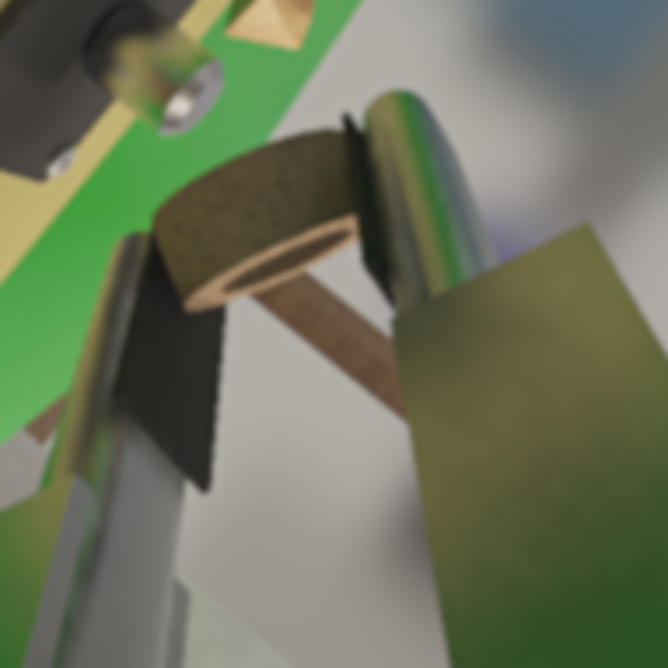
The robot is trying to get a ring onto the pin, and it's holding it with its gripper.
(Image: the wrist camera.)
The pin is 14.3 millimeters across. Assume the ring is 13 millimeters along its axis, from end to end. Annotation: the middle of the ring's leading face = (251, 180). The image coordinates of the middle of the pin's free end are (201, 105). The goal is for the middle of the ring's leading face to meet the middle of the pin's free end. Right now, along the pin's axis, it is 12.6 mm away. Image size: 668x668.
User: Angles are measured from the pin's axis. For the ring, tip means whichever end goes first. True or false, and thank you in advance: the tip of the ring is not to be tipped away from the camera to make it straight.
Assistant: True
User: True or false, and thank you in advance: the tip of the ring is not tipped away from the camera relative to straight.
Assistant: False
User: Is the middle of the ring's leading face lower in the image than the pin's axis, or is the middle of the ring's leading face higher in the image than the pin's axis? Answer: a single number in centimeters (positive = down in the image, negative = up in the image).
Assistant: +0.42
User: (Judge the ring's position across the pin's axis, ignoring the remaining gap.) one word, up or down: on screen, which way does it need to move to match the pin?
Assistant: up
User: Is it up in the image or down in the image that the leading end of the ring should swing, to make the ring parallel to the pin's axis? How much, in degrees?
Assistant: down, 26°
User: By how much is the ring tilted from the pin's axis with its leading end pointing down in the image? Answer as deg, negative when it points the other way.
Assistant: -26
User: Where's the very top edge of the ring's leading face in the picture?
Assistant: (347, 132)
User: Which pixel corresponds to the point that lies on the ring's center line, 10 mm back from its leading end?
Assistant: (279, 241)
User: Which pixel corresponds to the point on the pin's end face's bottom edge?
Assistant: (180, 133)
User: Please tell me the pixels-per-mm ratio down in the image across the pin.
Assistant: 6.7
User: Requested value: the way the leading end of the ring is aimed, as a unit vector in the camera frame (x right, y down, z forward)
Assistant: [-0.42, -0.87, 0.25]
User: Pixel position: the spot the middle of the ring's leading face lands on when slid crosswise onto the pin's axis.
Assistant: (267, 157)
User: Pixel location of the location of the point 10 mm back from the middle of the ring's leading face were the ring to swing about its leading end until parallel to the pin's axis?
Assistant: (304, 222)
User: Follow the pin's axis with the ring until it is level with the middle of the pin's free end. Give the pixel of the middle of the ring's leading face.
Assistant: (186, 129)
